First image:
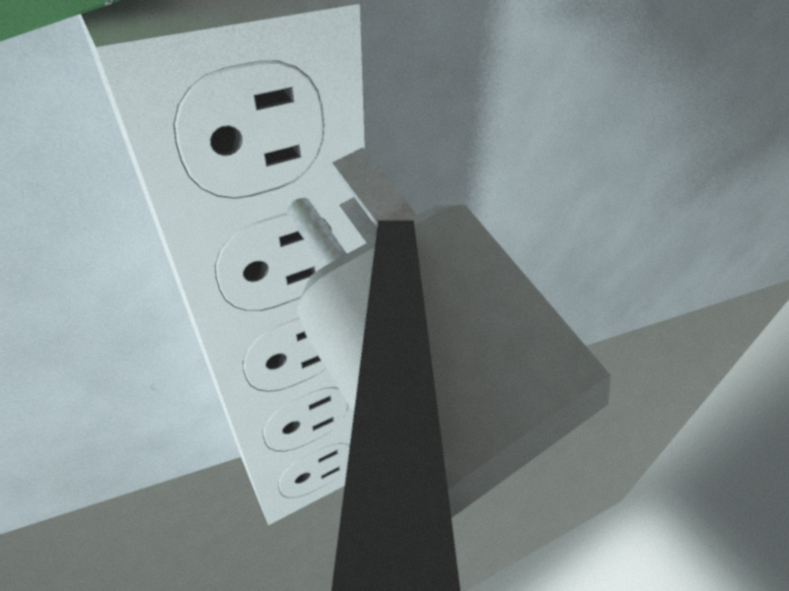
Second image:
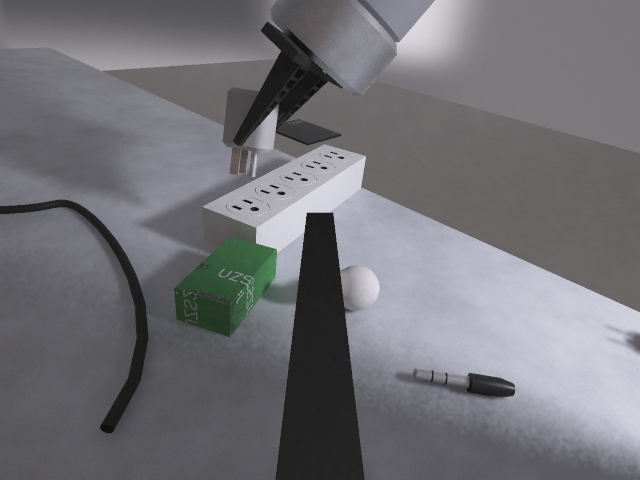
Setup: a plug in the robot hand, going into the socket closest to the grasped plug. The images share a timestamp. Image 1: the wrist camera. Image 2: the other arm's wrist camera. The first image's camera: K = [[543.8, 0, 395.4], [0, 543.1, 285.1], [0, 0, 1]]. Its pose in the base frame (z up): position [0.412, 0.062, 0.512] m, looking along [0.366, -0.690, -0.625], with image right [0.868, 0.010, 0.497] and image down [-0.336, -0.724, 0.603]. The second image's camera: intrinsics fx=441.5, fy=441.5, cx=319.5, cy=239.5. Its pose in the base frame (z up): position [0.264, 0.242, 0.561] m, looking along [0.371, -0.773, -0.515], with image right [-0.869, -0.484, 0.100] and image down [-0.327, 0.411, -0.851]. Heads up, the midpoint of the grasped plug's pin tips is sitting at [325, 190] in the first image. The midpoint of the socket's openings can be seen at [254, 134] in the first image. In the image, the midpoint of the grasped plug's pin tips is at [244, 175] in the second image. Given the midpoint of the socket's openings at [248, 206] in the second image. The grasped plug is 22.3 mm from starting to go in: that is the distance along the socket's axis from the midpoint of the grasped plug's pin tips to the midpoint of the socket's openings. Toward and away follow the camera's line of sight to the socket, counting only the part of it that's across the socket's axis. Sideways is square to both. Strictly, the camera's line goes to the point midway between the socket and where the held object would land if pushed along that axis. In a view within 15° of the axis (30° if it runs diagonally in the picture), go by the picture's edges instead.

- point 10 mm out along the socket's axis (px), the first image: [272, 156]
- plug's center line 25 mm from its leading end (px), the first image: [400, 293]
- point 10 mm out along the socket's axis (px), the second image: [248, 194]
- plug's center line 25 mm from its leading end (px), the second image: [248, 139]
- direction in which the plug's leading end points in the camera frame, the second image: [-0.16, 0.96, 0.24]
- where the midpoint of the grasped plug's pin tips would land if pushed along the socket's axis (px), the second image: [244, 203]
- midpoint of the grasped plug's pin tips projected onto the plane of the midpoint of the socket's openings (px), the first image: [281, 138]
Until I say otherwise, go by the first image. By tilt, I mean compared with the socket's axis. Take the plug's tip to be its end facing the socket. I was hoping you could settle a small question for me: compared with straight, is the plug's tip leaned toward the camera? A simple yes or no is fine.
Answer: Yes
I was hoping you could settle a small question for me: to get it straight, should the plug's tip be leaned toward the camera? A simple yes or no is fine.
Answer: No
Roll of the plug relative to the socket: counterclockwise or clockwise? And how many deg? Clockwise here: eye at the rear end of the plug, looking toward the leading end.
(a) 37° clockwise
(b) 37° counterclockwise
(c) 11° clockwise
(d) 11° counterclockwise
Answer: d
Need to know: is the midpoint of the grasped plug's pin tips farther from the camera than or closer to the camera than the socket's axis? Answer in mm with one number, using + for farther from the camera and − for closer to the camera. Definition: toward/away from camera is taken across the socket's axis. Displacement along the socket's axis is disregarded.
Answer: +4.6
